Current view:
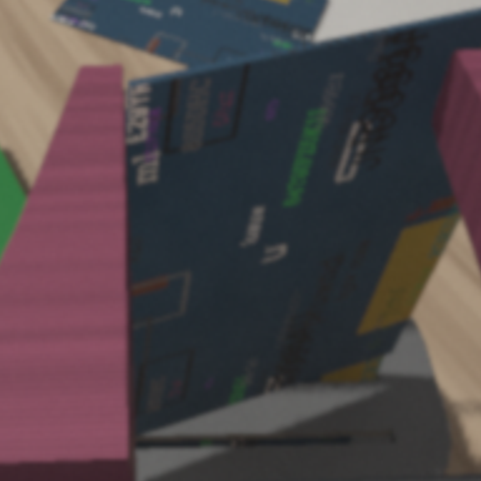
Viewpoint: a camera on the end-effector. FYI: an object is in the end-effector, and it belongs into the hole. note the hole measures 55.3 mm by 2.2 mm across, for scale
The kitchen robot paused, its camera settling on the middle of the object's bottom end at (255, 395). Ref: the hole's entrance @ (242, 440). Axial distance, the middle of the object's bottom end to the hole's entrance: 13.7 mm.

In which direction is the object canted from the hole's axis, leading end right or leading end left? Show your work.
Leading end at (255, 395)
50 mm back along its center line: (308, 228)
If it were straight, that would be at (288, 230)
The difference has a component of 18.7 px right
At about 7.72 px/mm, that's 18.7 / 7.72 = 2.4 mm
Its back end leans asin(2.4 / 50) = 3° that way, so its leading end points left
=> left

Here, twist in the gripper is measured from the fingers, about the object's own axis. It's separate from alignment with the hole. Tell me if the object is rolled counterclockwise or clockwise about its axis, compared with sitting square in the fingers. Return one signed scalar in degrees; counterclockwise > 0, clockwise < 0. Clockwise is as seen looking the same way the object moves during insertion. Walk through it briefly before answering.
Across its leading end, its midline runs from (114, 441) to (383, 353)
Square in the fingers, that would run from (107, 395) to (401, 395)
So it's rolled about 17° counterclockwise
=> 17

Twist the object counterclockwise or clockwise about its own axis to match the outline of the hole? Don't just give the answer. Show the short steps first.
Across its leading end, its midline runs from (114, 441) to (383, 353)
Matched to the hole, that would run from (107, 395) to (401, 395)
So it's rolled about 17° counterclockwise
=> clockwise

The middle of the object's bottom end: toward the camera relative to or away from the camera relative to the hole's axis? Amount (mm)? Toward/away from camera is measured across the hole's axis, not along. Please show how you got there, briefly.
Leading end at (255, 395), hole at (242, 440)
Gap along the axis ≈ 13.7 mm
Pushed straight in, it lands at (248, 428)
Its miss has a component of 13.3 px away from the camera
Scale that way ≈ 5.68 px/mm
Offset = 13.3 / 5.68 = 2.3 mm
=> away, 2.3 mm

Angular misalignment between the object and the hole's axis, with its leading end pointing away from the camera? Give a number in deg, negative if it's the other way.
-1
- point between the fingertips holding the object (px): (283, 92)
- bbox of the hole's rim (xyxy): [91, 430, 394, 450]
